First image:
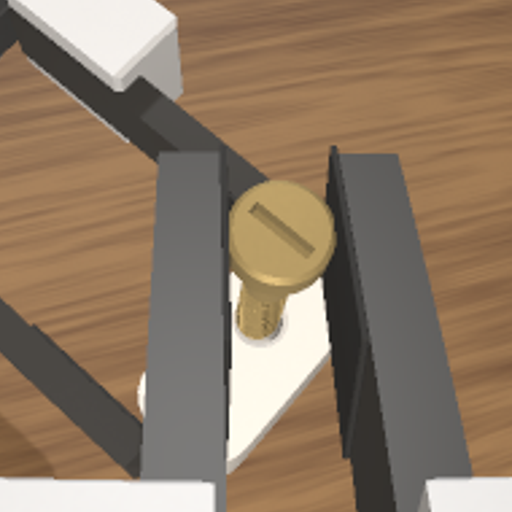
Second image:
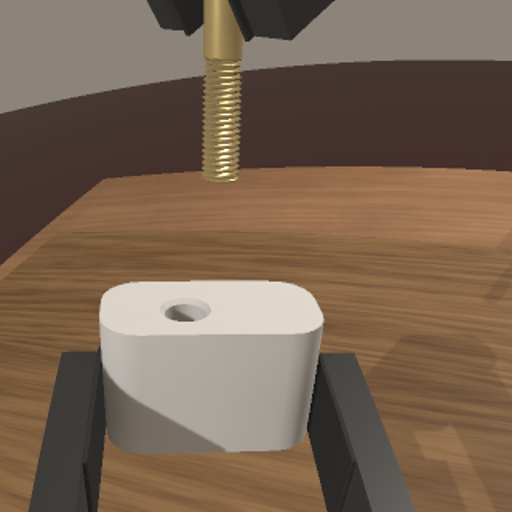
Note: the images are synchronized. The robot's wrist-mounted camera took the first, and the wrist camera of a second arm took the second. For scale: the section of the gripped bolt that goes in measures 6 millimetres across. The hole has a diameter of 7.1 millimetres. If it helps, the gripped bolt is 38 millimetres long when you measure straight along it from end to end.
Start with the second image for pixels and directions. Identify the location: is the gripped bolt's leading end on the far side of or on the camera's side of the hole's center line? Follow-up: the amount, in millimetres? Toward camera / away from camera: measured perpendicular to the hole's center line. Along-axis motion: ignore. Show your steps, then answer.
The second image: tip at (220, 178), hole at (185, 309)
The first image: tip at (256, 318), hole at (260, 320)
Let g be the gap along the axis, d the offset away from the second image's camera, and s the offset to the right in the second image
s ≈ 5.1 mm
In the second image it looks 21.2 mm out along the axis: 0.88 g + 0.47 d - 0.01 s = 21.2
In the first image it looks -0.5 mm across the axis (right is positive): 0.85 d - 0.52 s = -0.5
Solving: g = 22.8 mm, d = 2.5 mm
So: 2.5 mm to the far side
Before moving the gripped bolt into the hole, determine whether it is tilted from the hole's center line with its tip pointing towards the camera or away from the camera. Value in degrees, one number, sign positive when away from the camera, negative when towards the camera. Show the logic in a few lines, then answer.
If it were straight, the gripped bolt would be seen about 74° from end-on
It's seen about 74° from end-on
Its tail end leans 74 - 74 = 0°
So: 0
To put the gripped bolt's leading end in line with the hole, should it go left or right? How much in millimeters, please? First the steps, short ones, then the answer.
Tip at (220, 178), hole at (185, 309)
Gap along the axis ≈ 22.8 mm
Pushed straight in, it lands at (215, 303)
Its miss has a component of 29.6 px right
Scale that way ≈ 5.78 px/mm
Offset = 29.6 / 5.78 = 5.1 mm
So: 5.1 mm left
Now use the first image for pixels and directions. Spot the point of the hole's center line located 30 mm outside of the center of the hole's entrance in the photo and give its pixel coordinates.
(274, 265)
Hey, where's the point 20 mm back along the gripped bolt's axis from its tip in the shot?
(268, 277)
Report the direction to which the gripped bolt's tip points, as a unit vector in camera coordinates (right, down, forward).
[-0.01, 0.29, 0.96]
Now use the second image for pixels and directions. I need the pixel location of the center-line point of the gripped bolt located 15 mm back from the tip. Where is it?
(222, 86)
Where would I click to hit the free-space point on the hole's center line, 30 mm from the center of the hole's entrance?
(188, 136)
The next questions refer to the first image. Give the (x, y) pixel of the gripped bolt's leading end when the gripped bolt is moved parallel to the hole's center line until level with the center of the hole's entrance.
(248, 353)
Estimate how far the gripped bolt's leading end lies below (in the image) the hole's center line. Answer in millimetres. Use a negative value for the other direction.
+5.3
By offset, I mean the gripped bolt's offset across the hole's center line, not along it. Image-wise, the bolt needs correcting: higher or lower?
Higher
